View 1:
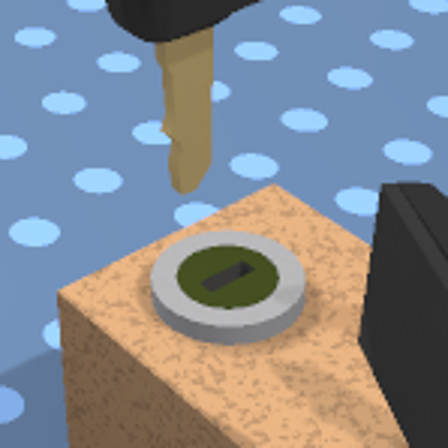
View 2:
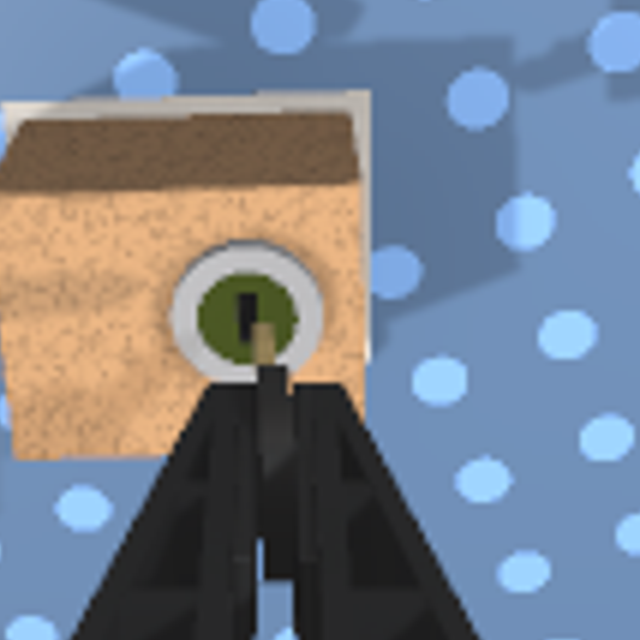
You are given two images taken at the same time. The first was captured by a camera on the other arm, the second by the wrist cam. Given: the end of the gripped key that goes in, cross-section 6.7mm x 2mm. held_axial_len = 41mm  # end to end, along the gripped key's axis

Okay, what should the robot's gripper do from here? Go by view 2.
Swing the gripped key's rear end 3 degrees left and 3 degrees to the near side, pivoting on its tip. Shift the gripped key 0.2 cm left and 0.5 cm to the far side. Then guide it straight in.
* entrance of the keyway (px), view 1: (227, 276)
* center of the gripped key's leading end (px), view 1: (184, 189)
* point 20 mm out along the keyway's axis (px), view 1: (227, 145)
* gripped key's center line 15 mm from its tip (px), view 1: (184, 79)
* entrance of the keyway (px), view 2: (247, 319)
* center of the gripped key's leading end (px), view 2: (263, 330)
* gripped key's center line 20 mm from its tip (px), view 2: (270, 416)
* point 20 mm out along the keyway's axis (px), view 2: (244, 388)
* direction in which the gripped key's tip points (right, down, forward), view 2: [-0.04, -0.48, 0.88]
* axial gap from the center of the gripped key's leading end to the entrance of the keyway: 1.5 cm
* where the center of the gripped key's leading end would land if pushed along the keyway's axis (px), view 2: (263, 282)
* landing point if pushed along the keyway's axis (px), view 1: (185, 283)
